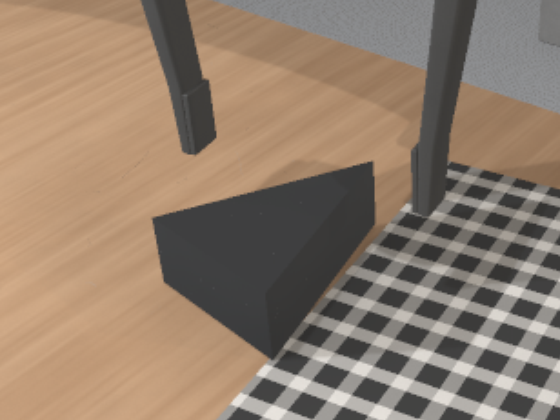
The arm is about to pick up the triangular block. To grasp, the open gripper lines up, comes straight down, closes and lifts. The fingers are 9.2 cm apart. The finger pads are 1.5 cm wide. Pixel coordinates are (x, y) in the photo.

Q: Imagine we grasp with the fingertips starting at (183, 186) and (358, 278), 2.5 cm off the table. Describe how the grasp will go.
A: It's held firmly, and lifts cleanly.
